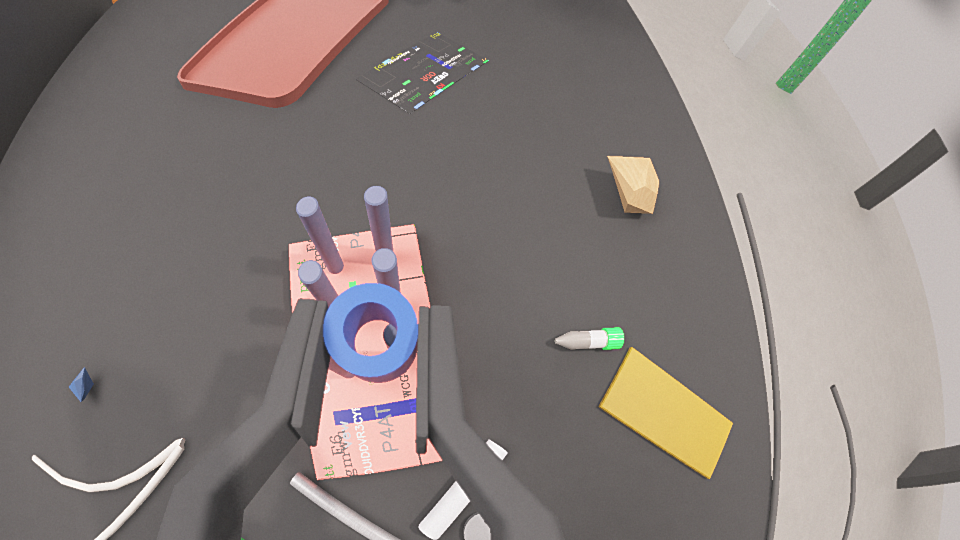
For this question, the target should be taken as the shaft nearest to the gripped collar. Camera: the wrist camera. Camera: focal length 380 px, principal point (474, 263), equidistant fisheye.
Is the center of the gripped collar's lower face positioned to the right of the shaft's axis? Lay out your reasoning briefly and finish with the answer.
Bottom at (377, 342), shaft at (396, 334)
Gap along the axis ≈ 8.8 mm
Pushed straight on, it lands at (380, 348)
Its miss has a component of 14.7 px left
Scale that way ≈ 3.34 px/mm
Offset = 14.7 / 3.34 = 4.4 mm
Answer: No
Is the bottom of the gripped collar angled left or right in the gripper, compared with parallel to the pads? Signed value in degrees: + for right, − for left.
0
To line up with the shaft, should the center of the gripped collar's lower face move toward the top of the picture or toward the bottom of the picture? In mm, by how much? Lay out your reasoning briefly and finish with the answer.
Bottom at (377, 342), shaft at (396, 334)
Gap along the axis ≈ 8.8 mm
Pushed straight on, it lands at (380, 348)
Its miss has a component of 14.5 px toward the bottom of the picture
Scale that way ≈ 3.29 px/mm
Offset = 14.5 / 3.29 = 4.4 mm
Answer: 4.4 mm up
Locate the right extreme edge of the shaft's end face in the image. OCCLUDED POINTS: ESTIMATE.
(408, 335)
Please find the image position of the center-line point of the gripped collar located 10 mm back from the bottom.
(373, 335)
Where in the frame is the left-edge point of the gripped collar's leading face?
(338, 340)
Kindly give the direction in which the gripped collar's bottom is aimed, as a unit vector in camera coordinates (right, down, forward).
[-0.14, 0.38, 0.91]
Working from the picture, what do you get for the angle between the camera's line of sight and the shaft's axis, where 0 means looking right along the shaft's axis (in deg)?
12
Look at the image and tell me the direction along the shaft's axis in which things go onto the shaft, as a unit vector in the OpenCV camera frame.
[-0.14, 0.38, 0.91]
